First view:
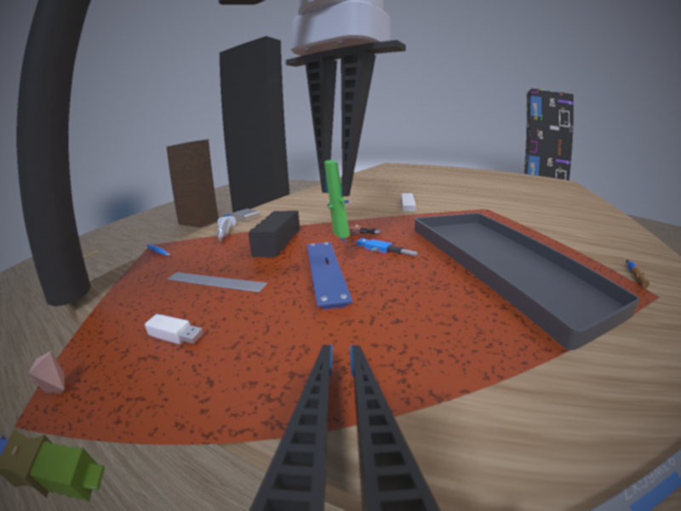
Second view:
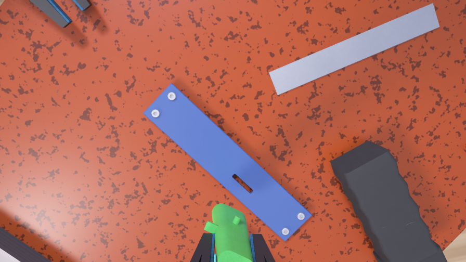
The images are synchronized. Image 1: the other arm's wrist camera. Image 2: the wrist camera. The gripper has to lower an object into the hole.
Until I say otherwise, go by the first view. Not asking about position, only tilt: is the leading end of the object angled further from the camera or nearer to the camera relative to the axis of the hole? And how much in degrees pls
further, 7°

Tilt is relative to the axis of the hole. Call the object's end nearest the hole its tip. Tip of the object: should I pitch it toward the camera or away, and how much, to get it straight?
Toward, 7°

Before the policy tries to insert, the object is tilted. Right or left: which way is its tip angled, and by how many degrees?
Right, 5 degrees

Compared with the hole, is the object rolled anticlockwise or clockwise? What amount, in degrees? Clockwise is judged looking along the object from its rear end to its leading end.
anticlockwise, 17°

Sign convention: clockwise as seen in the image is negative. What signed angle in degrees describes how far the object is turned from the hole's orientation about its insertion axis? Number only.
17

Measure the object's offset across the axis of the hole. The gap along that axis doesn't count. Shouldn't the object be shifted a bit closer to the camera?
Yes

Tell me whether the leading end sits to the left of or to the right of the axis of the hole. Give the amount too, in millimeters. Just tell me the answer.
right, 15 mm

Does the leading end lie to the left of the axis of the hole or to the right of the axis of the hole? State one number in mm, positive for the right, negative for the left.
15

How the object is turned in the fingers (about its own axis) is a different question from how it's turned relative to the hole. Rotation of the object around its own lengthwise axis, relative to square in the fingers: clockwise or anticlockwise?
clockwise

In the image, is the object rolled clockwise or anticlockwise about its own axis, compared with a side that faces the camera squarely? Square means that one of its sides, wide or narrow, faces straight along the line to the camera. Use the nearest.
anticlockwise
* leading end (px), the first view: (342, 239)
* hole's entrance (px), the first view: (327, 260)
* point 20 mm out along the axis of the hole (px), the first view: (325, 240)
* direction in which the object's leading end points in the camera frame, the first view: [0.13, 0.86, 0.50]
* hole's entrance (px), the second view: (242, 183)
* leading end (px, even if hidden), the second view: (228, 213)
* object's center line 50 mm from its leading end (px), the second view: (232, 243)
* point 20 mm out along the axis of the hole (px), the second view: (245, 195)
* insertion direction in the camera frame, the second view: [-0.06, -0.18, 0.98]
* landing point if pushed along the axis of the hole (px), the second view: (227, 201)
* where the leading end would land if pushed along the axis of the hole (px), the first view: (342, 258)
